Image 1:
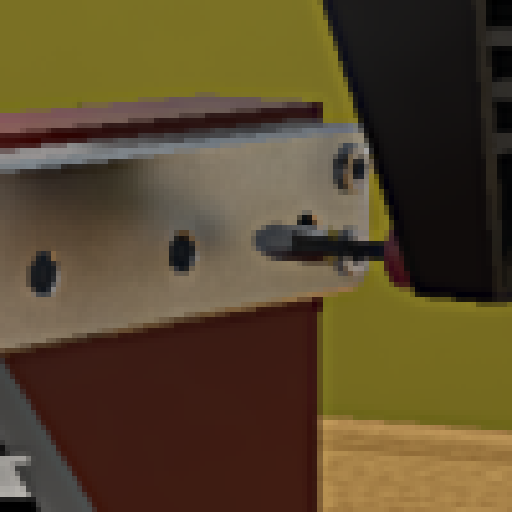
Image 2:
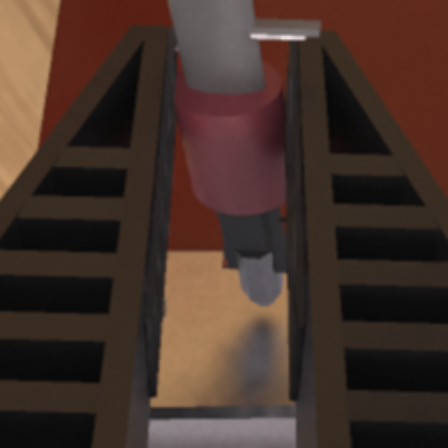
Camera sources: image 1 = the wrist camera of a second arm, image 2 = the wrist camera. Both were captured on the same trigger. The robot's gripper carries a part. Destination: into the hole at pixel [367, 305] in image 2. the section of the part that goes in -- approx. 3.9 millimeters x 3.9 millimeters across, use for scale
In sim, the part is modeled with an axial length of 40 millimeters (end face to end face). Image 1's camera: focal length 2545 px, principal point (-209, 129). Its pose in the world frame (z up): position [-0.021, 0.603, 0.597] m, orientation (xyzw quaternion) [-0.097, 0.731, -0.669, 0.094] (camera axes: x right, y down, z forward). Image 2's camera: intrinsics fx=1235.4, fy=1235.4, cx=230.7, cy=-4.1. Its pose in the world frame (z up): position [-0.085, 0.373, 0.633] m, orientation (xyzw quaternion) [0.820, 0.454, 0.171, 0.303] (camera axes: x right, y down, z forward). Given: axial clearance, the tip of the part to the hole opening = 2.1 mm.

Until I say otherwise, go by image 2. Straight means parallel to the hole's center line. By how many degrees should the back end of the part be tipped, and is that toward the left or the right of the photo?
7°, toward the right.
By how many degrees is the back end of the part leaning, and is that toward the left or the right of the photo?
7°, toward the left.
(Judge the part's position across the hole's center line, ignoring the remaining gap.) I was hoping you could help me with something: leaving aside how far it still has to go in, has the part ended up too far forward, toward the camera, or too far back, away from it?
forward
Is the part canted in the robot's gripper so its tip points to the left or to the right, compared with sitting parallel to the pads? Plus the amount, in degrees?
8 degrees right
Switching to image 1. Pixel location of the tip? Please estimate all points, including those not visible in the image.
(256, 240)
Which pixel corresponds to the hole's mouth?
(183, 252)
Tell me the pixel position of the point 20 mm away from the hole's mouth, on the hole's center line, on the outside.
(339, 270)
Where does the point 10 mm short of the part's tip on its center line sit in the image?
(339, 247)
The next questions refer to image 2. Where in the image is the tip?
(265, 299)
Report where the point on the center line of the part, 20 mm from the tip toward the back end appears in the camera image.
(240, 164)
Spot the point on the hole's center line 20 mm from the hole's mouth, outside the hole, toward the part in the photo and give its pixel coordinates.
(380, 173)
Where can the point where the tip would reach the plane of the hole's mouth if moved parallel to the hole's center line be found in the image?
(265, 311)
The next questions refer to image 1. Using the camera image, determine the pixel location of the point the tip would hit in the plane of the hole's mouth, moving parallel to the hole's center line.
(241, 238)
